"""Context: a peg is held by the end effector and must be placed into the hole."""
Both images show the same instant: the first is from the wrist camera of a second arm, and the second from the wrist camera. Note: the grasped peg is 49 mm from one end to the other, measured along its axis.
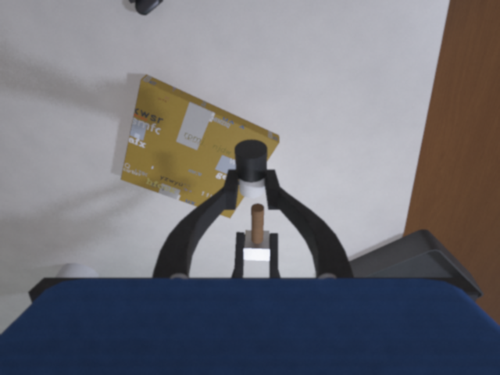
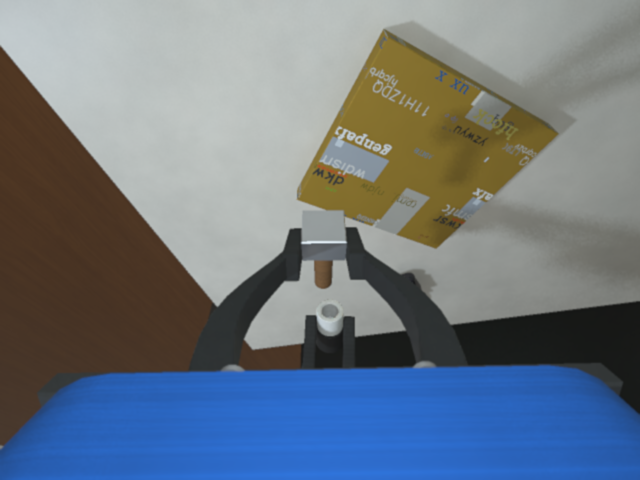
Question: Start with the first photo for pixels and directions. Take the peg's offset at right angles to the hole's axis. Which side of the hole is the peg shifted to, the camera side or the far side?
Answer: The far side, 4 mm.

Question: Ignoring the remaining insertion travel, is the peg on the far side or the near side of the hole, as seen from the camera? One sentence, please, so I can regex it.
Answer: It is on the far side.

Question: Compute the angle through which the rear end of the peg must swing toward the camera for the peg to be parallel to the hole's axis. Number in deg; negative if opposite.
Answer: -7
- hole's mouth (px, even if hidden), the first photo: (251, 189)
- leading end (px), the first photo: (257, 207)
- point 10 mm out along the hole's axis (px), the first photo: (252, 199)
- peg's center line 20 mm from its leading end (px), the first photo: (257, 226)
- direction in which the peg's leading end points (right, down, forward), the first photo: [0.00, -0.81, -0.59]
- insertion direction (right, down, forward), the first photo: [-0.02, -0.73, -0.68]
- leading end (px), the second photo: (323, 281)
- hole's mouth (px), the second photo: (330, 310)
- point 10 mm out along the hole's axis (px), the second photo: (330, 300)
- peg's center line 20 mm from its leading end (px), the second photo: (323, 261)
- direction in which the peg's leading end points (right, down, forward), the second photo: [0.00, 0.65, 0.76]
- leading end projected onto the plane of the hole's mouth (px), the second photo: (323, 304)
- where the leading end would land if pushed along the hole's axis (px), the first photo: (257, 185)
